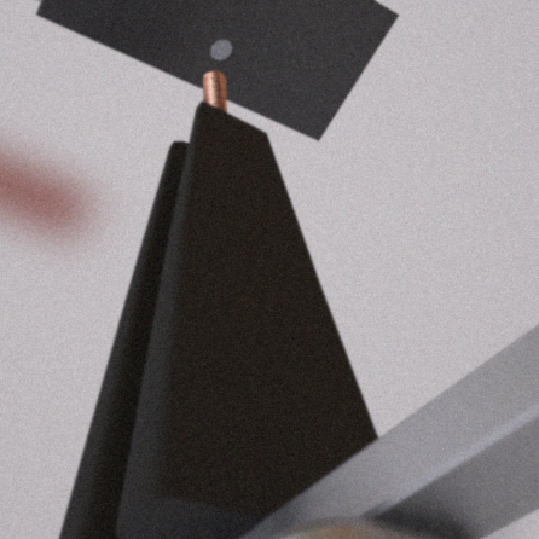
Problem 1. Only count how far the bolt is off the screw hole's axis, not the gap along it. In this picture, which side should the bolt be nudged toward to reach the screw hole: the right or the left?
It should be nudged toward the right.
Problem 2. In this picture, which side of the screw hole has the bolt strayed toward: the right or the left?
It has strayed toward the left.
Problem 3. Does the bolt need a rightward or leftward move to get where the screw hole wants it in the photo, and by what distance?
Rightward, 7 mm
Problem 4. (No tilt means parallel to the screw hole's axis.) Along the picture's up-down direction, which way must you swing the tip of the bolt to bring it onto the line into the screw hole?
Downward
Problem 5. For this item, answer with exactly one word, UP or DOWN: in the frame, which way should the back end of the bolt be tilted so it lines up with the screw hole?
UP
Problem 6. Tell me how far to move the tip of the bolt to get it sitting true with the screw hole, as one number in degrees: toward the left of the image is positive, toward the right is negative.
12°
